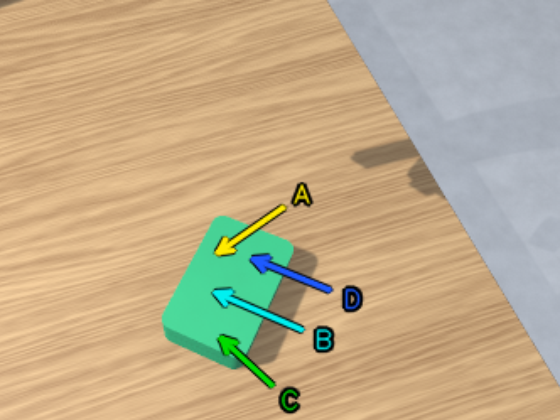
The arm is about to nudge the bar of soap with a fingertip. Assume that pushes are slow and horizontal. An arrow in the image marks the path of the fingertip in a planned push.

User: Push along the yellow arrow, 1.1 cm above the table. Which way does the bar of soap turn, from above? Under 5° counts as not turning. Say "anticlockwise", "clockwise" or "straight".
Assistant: anticlockwise

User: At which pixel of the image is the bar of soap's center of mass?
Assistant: [228, 291]

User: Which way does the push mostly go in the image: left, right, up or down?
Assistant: left

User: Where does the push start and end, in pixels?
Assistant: From [283, 207] to [218, 252]
